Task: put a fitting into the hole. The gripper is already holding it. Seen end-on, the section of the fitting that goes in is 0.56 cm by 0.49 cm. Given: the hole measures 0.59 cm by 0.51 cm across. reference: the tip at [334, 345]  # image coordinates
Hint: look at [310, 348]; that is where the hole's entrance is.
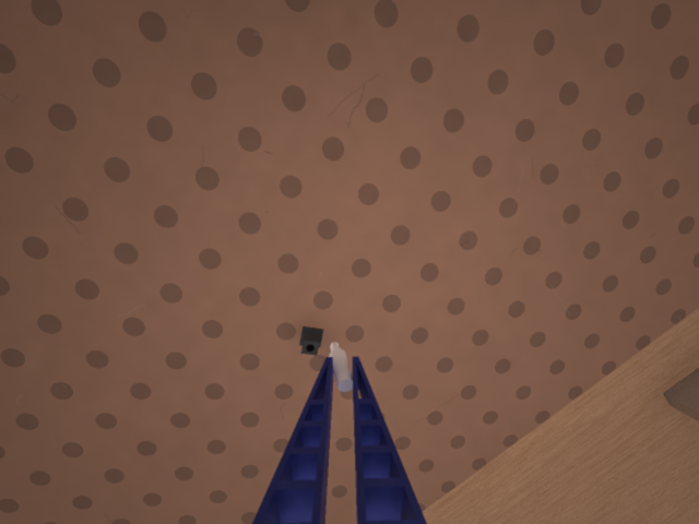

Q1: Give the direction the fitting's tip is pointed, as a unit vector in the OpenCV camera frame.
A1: [-0.19, -0.11, 0.98]
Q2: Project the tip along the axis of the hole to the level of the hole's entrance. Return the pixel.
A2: [334, 337]
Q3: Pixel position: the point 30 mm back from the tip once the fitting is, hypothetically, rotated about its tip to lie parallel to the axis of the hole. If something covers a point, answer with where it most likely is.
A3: [336, 381]
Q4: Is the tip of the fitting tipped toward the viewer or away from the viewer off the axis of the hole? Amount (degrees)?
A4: Away, 6°
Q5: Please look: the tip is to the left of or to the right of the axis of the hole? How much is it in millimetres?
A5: Right, 14.7 mm
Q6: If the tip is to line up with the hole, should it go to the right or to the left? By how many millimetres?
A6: Left, 14.7 mm
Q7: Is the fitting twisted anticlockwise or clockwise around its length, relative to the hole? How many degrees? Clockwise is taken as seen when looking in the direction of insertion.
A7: Can't tell exactly from this view: probably between 14° clockwise and 18° anticlockwise. A closer look or another angle would help.
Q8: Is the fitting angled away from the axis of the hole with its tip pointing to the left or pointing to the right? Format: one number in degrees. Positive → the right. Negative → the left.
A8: -6
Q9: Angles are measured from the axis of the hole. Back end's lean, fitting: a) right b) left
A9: a
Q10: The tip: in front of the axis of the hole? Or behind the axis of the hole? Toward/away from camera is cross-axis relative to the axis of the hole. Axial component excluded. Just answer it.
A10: In front
